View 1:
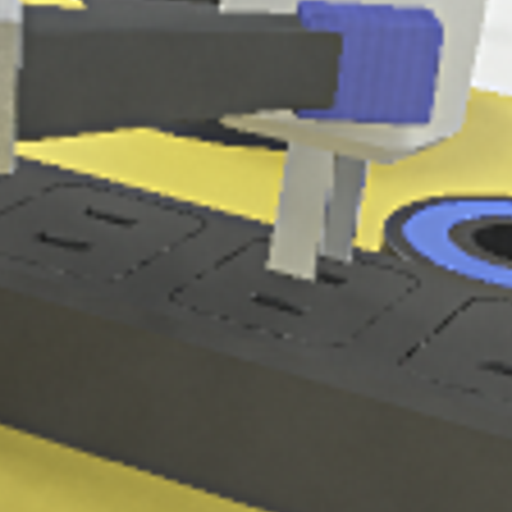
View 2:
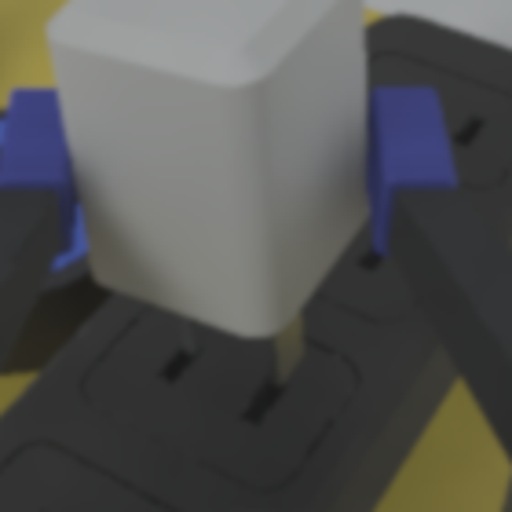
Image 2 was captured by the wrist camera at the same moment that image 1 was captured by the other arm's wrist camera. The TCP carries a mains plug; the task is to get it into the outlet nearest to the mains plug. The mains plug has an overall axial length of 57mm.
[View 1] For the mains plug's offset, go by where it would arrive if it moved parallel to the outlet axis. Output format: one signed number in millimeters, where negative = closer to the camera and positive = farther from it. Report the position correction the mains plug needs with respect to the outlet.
2.8
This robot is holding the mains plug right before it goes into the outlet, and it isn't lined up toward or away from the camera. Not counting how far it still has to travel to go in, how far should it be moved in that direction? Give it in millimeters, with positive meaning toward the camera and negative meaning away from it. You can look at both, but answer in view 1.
-2.8 mm
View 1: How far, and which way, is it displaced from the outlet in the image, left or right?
1.2 mm right
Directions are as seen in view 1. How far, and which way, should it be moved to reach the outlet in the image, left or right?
1.2 mm left
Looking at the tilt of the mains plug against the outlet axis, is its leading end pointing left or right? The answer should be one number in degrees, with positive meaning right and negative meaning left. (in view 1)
-3
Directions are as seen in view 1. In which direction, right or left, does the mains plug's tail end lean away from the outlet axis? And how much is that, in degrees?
right, 3 degrees
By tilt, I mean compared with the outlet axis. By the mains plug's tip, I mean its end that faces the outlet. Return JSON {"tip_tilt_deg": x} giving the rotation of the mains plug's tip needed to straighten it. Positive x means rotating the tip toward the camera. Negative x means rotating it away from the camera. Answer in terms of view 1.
{"tip_tilt_deg": -6}
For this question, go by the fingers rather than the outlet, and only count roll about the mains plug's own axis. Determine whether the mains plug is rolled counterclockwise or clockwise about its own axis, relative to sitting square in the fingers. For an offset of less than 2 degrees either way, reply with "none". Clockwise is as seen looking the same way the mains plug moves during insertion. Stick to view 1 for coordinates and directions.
clockwise
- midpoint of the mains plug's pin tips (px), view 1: [309, 267]
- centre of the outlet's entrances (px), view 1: [297, 289]
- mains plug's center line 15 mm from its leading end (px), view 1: [329, 155]
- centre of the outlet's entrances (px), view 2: [220, 380]
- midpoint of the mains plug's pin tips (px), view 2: [243, 354]
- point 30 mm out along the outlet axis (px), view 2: [226, 216]
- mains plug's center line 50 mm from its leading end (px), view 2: [210, 31]
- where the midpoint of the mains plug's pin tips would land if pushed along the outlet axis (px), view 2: [242, 376]
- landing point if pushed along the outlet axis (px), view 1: [305, 297]
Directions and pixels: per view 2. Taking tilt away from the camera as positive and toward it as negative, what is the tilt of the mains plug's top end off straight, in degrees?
+4°
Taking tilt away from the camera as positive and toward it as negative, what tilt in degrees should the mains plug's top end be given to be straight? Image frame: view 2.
-4°
